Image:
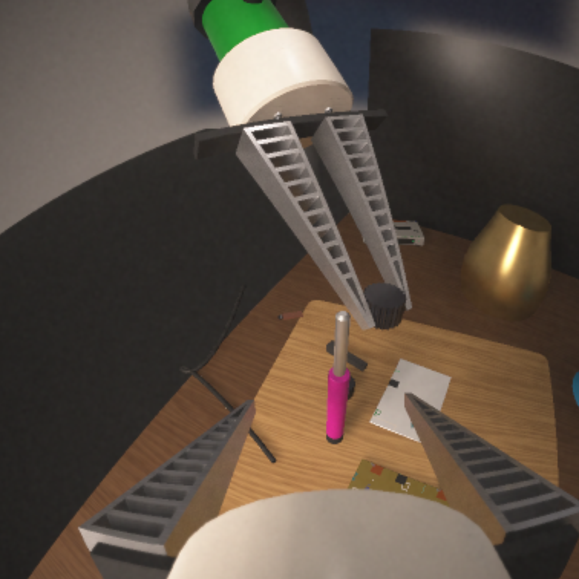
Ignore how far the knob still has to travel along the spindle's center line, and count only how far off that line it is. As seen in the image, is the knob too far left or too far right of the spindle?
Too far right
